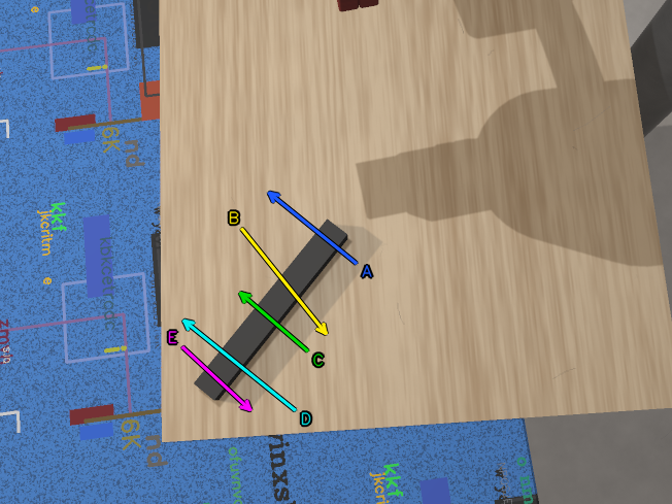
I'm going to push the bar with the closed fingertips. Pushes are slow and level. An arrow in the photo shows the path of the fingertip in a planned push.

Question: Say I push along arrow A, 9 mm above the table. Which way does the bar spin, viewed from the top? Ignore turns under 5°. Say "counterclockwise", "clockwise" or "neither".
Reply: counterclockwise
